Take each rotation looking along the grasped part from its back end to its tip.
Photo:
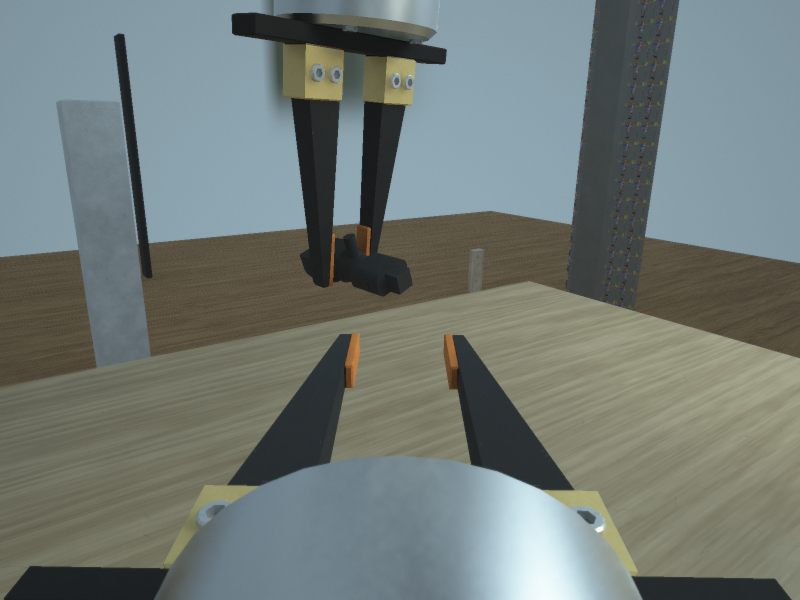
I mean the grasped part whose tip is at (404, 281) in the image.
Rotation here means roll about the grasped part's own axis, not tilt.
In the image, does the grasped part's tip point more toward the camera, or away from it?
toward

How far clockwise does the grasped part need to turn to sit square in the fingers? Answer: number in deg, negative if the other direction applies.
-19
